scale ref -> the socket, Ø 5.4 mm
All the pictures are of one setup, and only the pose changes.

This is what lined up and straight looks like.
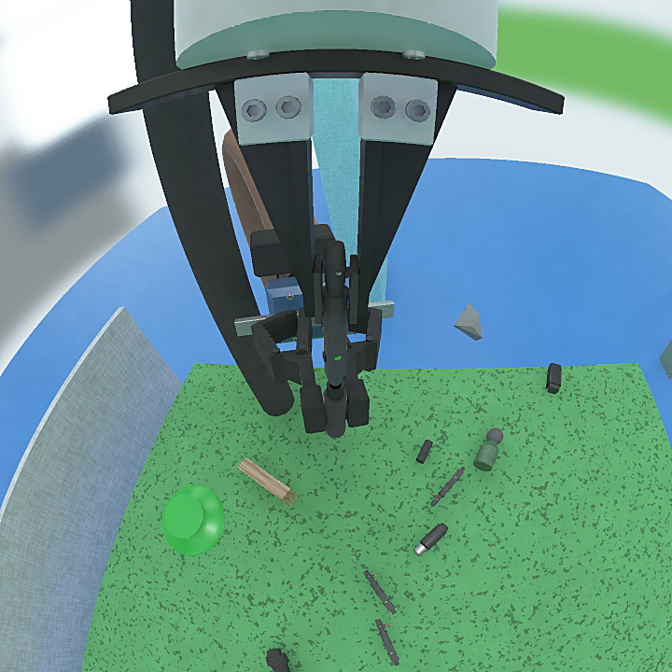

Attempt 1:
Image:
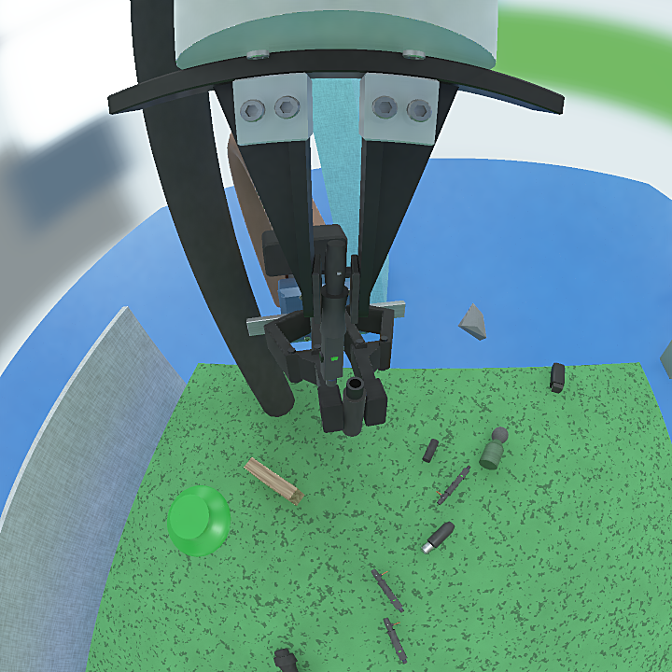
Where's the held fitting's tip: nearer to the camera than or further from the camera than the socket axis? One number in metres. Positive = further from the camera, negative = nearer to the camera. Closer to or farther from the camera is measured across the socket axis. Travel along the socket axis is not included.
-0.002

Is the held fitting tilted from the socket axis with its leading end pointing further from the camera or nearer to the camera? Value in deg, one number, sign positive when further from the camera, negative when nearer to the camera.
-0.9

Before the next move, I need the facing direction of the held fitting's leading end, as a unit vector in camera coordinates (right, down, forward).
[-0.03, 0.75, 0.66]

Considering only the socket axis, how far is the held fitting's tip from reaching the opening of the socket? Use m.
0.002 m

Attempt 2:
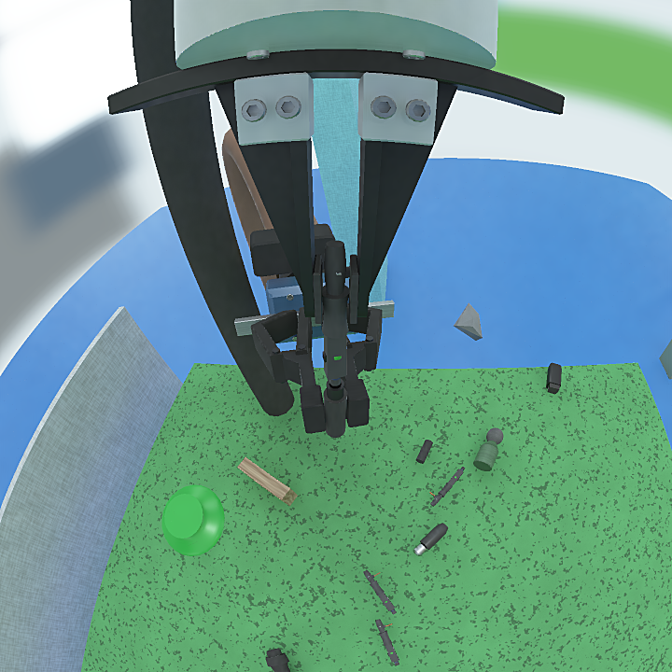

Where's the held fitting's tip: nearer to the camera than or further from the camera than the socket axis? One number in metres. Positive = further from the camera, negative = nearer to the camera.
0.000

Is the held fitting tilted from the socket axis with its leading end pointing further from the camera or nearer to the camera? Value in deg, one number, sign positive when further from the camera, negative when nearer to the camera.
0.0

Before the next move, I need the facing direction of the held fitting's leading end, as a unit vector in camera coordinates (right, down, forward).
[0.00, 0.74, 0.67]

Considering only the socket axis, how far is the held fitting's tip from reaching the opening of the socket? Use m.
0.001 m

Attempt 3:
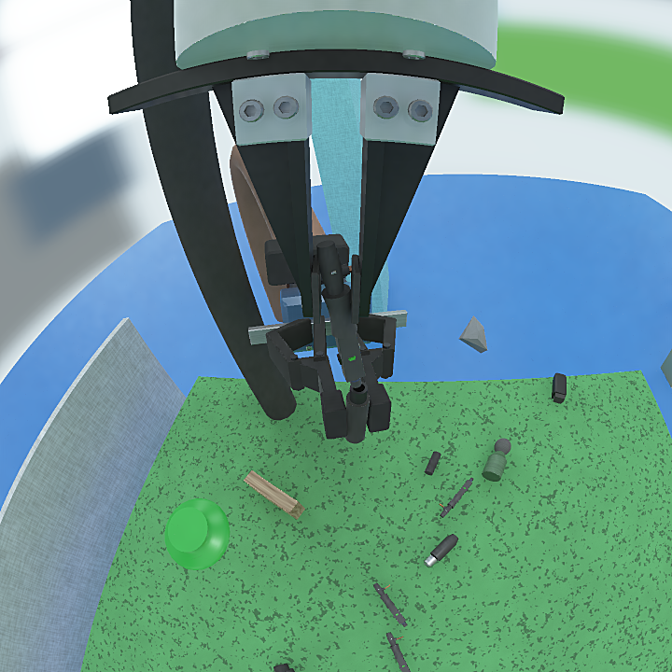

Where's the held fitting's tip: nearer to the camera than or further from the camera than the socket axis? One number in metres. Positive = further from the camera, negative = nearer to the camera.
-0.001

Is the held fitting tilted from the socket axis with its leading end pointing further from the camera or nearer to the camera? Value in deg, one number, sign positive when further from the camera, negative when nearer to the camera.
1.9

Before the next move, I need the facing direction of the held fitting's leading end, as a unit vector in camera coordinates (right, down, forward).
[0.19, 0.76, 0.63]

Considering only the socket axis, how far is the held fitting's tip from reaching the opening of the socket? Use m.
0.003 m

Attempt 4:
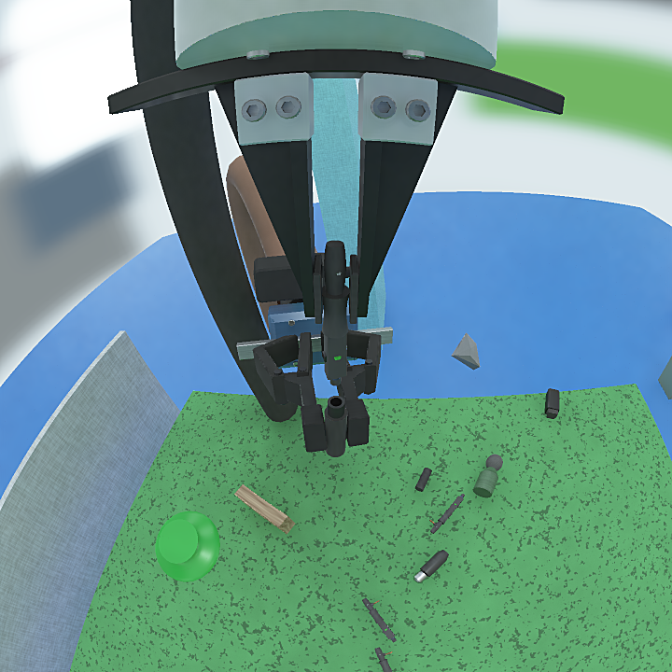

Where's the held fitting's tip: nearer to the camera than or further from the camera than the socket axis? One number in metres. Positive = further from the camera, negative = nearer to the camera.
0.003

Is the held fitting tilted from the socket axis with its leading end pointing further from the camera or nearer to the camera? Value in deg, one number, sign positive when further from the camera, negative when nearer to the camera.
6.5

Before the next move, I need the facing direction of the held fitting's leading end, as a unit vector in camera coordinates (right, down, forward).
[0.00, 0.74, 0.67]

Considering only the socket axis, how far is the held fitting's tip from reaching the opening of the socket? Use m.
0.010 m
